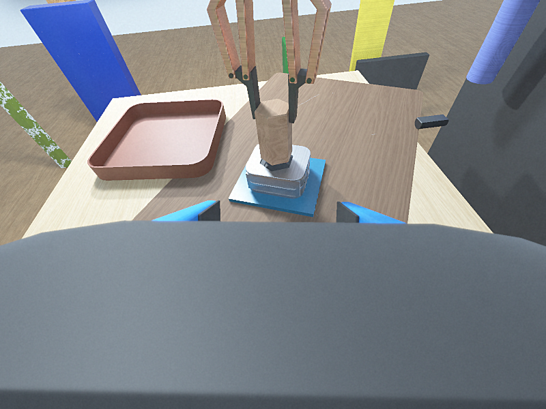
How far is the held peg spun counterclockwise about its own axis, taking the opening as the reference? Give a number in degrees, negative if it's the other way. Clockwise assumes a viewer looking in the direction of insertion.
0

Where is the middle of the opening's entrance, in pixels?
(276, 159)

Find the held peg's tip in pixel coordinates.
(276, 155)

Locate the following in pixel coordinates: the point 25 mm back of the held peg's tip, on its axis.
(275, 138)

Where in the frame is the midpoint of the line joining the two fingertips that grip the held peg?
(274, 117)

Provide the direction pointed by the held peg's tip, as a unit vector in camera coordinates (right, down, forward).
[0.06, 0.66, 0.75]

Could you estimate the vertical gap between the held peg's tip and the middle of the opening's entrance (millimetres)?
8

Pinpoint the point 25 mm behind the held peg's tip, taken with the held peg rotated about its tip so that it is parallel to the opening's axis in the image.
(275, 138)
